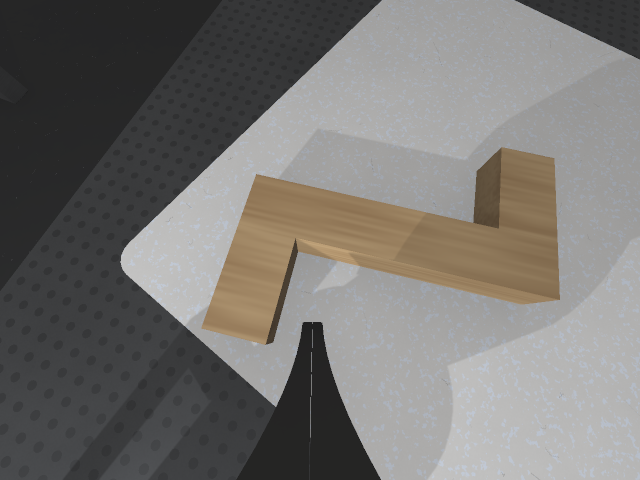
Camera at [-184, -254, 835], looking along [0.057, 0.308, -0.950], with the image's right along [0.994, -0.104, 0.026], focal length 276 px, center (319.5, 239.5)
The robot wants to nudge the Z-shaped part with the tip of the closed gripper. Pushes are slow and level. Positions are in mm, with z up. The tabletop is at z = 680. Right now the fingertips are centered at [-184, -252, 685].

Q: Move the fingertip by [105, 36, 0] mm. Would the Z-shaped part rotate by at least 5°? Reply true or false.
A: true
